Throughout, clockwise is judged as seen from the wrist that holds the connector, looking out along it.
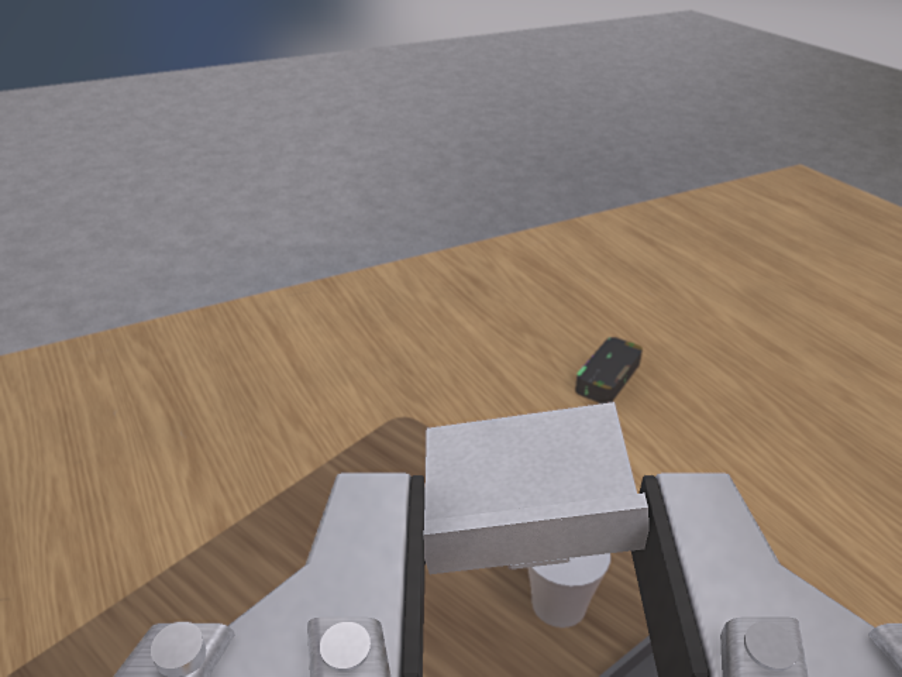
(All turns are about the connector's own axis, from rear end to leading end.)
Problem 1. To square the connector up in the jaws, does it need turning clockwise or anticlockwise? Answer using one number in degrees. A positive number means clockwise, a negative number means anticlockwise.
+10.9
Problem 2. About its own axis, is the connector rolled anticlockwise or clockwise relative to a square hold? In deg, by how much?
anticlockwise, 10.9 degrees
